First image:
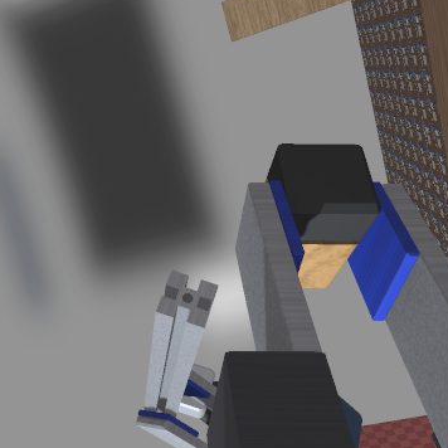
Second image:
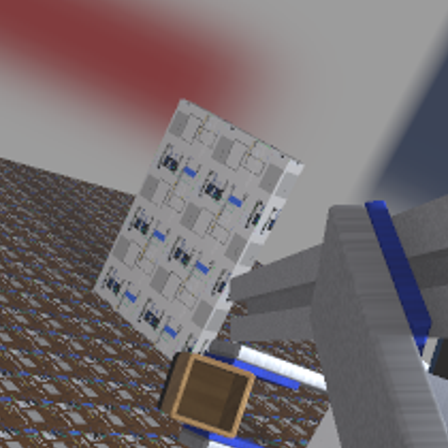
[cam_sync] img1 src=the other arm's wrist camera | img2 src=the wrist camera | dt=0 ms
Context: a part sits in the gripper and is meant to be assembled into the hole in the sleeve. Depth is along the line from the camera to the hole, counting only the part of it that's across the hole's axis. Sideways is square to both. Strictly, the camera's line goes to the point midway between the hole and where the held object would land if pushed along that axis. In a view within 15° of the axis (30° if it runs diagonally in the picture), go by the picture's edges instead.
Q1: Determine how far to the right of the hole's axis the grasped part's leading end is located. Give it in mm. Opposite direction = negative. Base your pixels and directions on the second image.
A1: 7.7

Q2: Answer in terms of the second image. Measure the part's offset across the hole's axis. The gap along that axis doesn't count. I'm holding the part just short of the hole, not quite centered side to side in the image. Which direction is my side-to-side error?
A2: Rightward.

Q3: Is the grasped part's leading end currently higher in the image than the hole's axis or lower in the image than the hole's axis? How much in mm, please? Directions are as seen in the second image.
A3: higher, 22.1 mm

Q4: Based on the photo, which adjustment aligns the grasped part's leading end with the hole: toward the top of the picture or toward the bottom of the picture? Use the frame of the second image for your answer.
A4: down

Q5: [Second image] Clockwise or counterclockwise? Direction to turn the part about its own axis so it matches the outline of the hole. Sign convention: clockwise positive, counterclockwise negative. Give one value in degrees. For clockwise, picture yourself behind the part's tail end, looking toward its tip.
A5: 20.4

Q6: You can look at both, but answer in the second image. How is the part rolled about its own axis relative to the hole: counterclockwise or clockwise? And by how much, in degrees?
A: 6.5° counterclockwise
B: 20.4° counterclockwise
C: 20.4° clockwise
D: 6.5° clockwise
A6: B

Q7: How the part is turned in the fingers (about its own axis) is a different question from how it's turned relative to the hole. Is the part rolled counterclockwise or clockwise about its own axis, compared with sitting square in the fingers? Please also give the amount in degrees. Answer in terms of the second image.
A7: counterclockwise, 0.3°
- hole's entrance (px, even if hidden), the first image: (286, 257)
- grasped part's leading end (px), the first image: (187, 298)
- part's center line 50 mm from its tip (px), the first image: (174, 357)
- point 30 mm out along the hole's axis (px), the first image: (261, 306)
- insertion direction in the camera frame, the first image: [0.02, -0.53, -0.85]
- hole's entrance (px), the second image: (212, 395)
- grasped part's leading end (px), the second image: (260, 309)
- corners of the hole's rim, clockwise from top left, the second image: (194, 358), (249, 377), (230, 433), (175, 414)
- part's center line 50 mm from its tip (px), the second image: (320, 299)
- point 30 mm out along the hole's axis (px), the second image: (234, 403)
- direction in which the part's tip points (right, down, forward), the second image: [-0.05, 0.05, 1.00]
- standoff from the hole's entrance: 24.2 mm
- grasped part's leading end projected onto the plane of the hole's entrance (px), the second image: (240, 313)
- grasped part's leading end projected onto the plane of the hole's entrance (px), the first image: (197, 256)

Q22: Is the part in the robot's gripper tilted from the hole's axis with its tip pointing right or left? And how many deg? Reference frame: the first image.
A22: 0.0°
